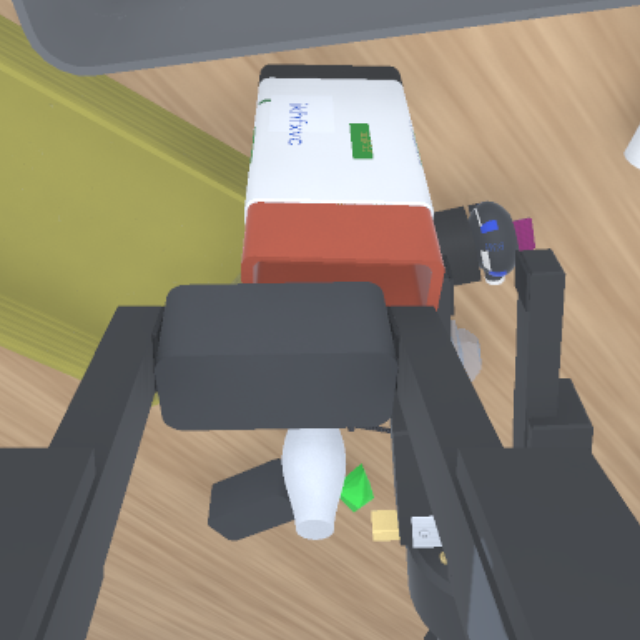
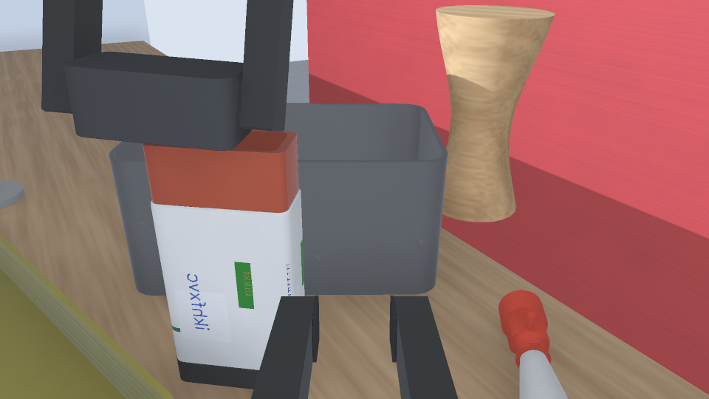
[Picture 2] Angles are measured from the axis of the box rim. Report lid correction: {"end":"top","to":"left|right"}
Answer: {"end":"top","to":"left"}

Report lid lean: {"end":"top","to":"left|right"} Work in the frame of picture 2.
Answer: {"end":"top","to":"right"}

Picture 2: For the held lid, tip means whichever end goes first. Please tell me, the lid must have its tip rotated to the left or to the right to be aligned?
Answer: To the right.

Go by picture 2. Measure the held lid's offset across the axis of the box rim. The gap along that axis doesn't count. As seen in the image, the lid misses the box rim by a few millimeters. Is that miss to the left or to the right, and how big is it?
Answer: To the left, 17.7 mm
